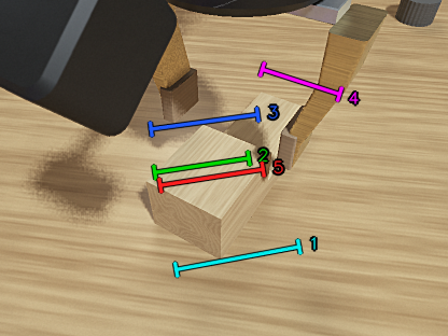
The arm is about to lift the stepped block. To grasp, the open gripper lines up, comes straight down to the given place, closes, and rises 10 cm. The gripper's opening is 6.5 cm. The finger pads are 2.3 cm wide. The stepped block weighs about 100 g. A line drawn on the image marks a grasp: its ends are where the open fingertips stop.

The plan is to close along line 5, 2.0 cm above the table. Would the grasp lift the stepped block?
No.
